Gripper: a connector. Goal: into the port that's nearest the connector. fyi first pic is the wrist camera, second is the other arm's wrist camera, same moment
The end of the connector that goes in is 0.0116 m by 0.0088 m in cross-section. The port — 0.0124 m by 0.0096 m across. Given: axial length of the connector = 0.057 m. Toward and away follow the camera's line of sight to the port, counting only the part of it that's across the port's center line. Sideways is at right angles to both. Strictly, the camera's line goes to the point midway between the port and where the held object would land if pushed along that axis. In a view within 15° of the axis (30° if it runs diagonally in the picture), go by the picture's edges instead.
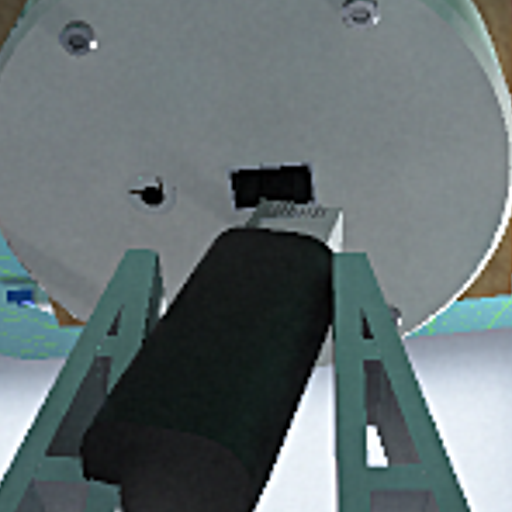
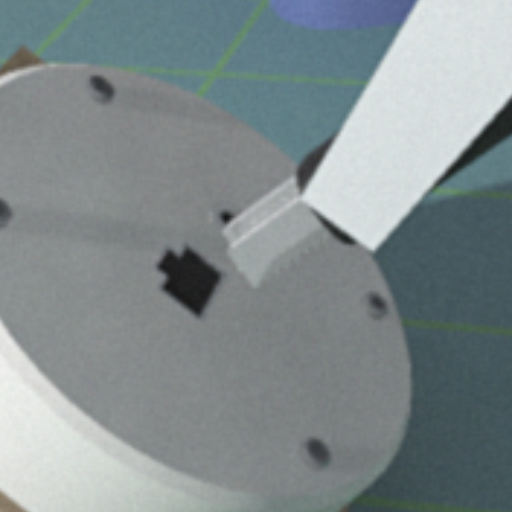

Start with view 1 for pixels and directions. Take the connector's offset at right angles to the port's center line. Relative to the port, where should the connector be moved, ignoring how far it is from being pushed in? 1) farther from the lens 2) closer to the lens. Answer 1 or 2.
1

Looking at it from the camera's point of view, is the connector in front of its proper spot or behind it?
front

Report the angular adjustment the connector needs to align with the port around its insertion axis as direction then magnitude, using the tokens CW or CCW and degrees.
CCW 6

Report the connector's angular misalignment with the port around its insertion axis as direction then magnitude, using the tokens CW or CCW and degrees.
CW 6

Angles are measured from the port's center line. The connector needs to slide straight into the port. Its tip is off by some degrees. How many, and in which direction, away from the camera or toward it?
11 degrees, away from the camera.

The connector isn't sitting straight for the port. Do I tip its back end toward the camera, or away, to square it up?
Away

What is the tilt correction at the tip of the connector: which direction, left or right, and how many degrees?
Left, 13°

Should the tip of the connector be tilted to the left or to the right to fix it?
The tip should be tilted to the left.

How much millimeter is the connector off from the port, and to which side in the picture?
4.5 mm to the right

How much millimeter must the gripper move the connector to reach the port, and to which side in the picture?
4.5 mm to the left

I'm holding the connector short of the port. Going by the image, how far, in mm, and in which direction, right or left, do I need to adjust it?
4.5 mm, left
